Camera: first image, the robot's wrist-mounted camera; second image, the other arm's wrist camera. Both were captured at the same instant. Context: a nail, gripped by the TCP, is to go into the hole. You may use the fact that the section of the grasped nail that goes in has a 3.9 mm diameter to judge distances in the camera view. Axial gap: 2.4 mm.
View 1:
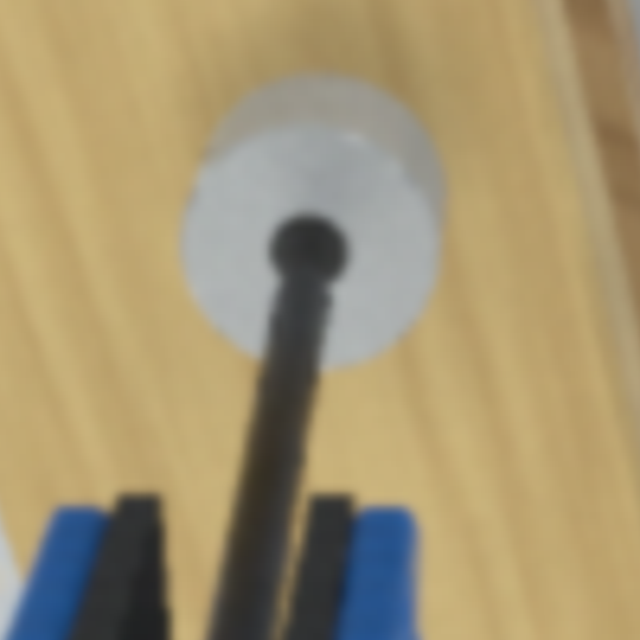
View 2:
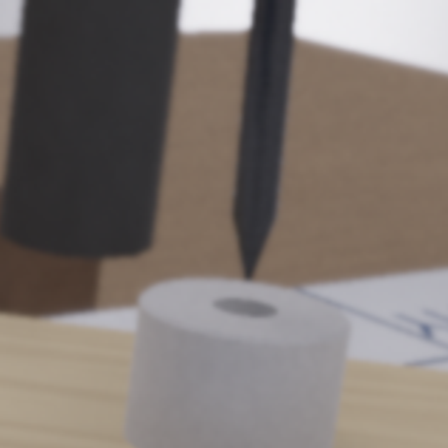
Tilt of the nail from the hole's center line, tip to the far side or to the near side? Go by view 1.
Near side
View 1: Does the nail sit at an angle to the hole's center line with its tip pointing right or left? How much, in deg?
Left, 1°
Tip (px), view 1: [309, 265]
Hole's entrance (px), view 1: [309, 252]
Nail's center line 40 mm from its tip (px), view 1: [260, 534]
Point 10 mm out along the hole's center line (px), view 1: [296, 303]
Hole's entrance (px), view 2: [245, 307]
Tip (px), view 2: [247, 280]
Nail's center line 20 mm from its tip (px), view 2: [270, 49]
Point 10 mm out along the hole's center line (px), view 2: [260, 195]
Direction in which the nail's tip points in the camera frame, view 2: [-0.03, 0.96, 0.29]
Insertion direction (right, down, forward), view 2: [-0.07, 0.95, 0.30]
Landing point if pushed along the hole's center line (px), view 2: [244, 307]
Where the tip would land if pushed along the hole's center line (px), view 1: [312, 252]
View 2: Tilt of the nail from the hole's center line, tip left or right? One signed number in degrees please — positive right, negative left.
2
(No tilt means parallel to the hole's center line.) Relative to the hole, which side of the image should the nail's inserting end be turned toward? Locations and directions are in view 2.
Left
